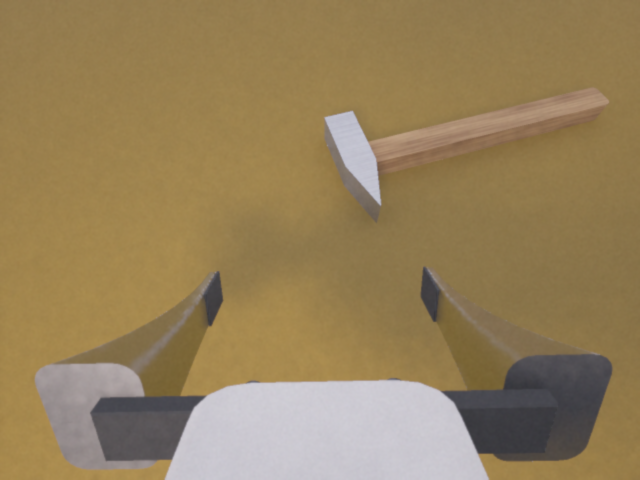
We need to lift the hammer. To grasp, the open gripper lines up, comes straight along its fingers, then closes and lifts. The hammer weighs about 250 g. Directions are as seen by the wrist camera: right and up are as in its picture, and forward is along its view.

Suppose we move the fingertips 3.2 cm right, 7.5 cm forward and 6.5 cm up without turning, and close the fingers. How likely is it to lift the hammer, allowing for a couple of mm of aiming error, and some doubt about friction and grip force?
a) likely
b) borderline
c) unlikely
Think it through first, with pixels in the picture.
Open fingertips: (300, 173) and (438, 171)
Their height above the table: 1.4 cm
Way in: clear.
The fingers overlap it by 2.0 cm from their tips.
Width at the pads: 2.0 cm
Once gripped, the pads press on it about 10° from head-on.
Weight: about 250 g
Center of mass: (371, 154)
The pads can hold that.
Answer: a

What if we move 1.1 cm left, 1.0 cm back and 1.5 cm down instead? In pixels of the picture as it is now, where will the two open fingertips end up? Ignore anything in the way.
(191, 323) and (403, 319)

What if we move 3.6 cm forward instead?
(238, 277) and (404, 274)
